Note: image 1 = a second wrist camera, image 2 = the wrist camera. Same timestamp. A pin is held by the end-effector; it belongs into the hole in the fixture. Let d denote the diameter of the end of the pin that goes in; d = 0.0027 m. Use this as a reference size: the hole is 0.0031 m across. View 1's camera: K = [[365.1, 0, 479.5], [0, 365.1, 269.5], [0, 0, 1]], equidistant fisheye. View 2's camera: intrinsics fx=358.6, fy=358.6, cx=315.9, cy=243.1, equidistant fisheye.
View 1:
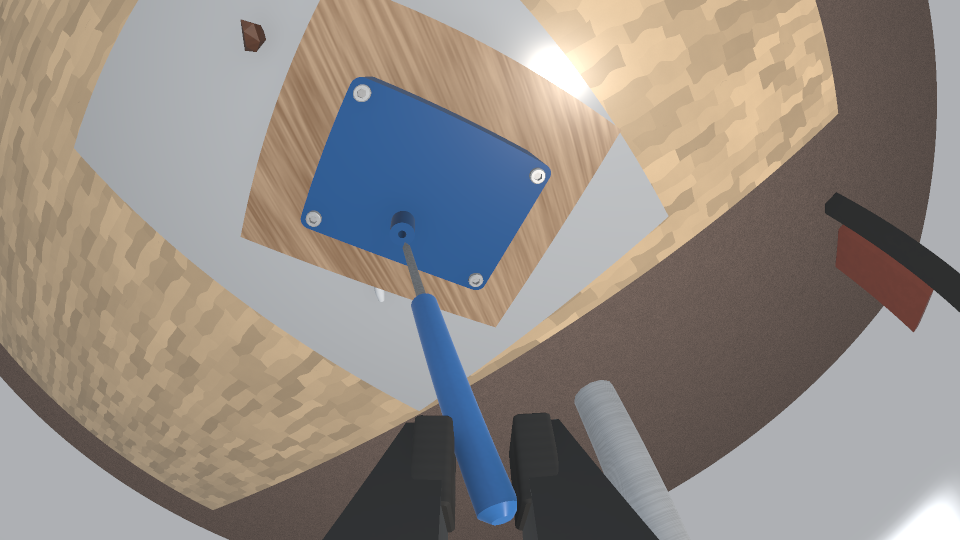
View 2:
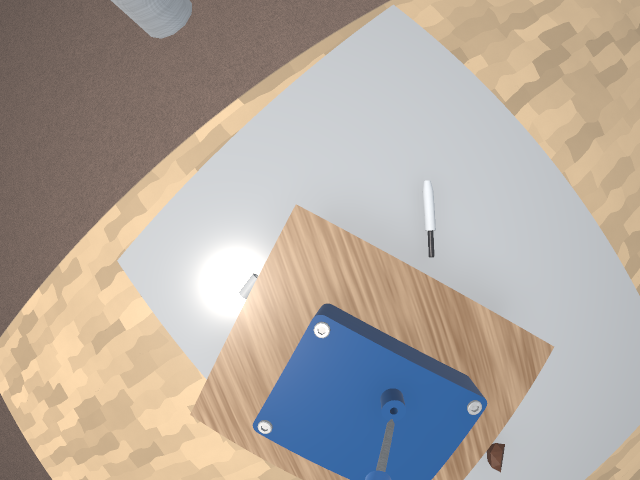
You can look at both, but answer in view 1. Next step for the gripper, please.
Swing the pin's rear end 9 deg left, pivoting on its tip. Move the pin 1 mm left. Then push it straight in.
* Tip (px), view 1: (405, 242)
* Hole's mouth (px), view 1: (402, 234)
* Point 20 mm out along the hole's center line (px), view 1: (400, 260)
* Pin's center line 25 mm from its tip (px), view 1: (416, 279)
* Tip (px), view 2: (391, 419)
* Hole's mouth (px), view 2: (393, 411)
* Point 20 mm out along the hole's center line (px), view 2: (397, 437)
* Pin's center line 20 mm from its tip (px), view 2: (385, 447)
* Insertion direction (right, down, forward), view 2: [0.13, 0.00, 0.99]
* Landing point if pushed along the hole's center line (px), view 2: (390, 410)
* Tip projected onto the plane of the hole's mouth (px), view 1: (405, 234)
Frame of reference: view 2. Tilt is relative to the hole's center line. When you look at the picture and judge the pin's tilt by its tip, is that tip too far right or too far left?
The tip is too far right.
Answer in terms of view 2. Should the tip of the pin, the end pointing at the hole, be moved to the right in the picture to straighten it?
No
